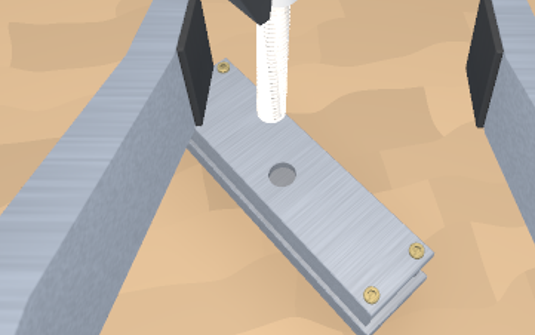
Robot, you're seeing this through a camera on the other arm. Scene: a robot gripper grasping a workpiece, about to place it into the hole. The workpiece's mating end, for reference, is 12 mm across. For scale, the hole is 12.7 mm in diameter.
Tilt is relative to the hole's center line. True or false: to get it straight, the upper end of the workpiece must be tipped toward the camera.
True

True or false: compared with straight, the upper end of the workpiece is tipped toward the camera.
False

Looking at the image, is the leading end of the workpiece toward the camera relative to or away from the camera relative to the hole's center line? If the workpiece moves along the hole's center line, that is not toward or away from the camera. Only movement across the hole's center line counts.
Away

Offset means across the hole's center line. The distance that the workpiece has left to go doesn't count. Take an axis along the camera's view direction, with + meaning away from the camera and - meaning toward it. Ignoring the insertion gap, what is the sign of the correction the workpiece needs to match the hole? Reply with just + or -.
-
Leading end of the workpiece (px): (271, 112)
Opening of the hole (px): (282, 174)
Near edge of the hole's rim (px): (283, 186)
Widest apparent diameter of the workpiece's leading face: 28 px
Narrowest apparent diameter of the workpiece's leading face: 22 px
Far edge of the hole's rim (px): (281, 162)
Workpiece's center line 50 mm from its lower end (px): (272, 22)
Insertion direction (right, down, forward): [-0.02, 0.67, 0.74]
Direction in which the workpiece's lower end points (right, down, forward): [-0.08, 0.72, 0.69]
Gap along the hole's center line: 45.3 mm
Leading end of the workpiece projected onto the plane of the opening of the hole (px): (276, 169)
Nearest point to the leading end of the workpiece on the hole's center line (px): (277, 117)
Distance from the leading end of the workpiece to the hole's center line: 3.7 mm
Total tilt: 5 degrees
